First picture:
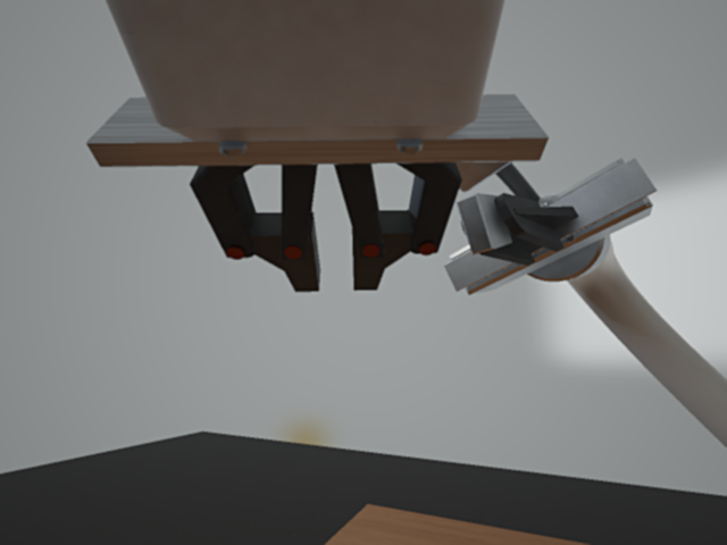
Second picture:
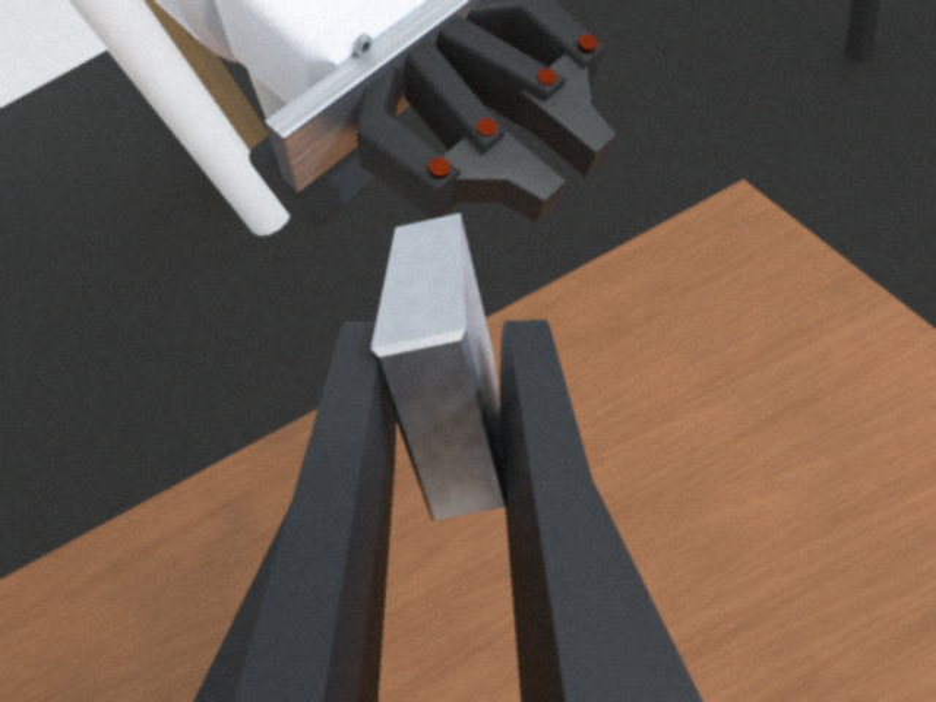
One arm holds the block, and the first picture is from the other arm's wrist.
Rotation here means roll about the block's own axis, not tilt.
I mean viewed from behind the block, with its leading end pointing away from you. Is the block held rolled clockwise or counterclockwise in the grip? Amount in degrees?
Counterclockwise, 13°

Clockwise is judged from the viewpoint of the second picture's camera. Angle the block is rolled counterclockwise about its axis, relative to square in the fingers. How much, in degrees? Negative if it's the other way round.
+13

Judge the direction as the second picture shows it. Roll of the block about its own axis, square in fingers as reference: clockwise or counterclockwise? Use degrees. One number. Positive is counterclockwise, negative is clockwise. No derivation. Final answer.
+13

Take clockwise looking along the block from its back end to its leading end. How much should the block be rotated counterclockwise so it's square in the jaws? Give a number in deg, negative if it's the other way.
-13

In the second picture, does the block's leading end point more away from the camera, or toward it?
Away
